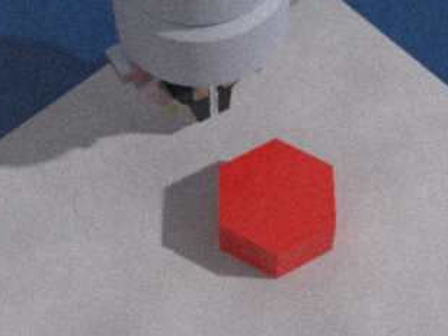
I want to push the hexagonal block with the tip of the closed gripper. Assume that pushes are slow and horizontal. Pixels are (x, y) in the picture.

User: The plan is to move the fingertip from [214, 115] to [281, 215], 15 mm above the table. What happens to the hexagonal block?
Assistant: It slides along with almost no turn.
